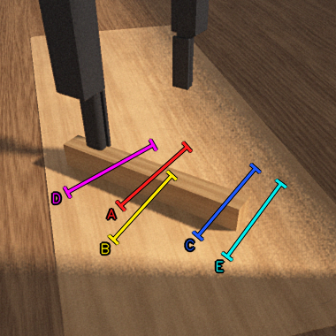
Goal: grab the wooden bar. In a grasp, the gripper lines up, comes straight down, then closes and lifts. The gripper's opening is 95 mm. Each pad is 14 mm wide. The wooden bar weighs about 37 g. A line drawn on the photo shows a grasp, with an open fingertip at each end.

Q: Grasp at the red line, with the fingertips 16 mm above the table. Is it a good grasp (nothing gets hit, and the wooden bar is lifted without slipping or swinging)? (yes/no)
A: yes
